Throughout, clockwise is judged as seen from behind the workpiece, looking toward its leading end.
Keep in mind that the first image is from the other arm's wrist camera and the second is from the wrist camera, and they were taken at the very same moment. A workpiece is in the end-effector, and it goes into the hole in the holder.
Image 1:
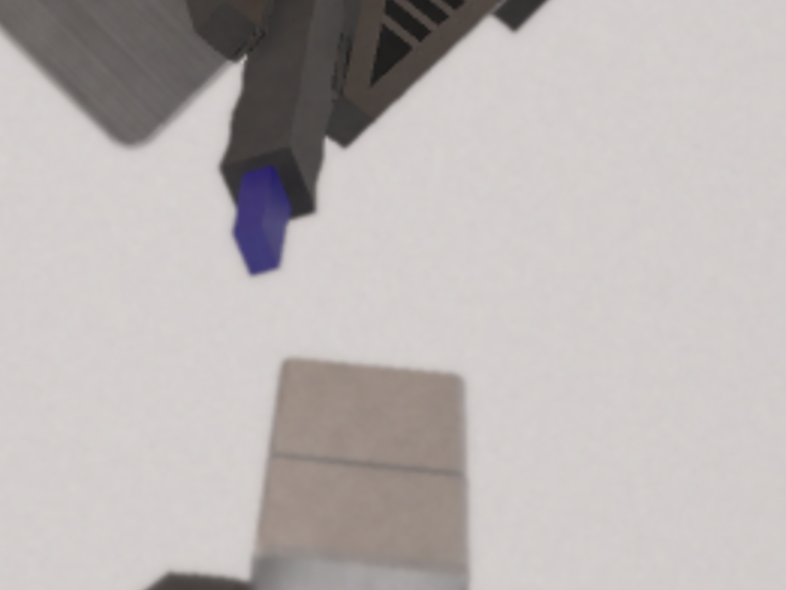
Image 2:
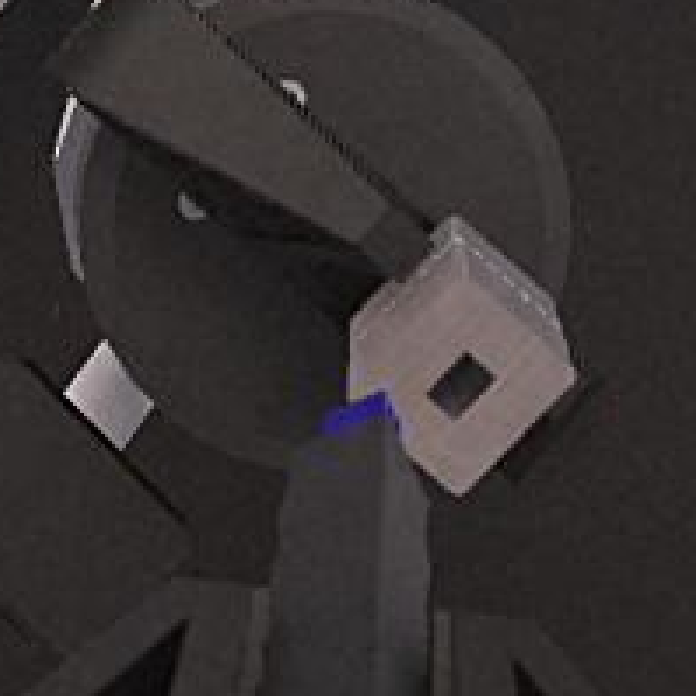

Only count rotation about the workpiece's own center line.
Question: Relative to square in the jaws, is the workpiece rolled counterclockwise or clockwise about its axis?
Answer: counterclockwise

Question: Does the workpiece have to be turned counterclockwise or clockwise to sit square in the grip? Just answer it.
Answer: clockwise
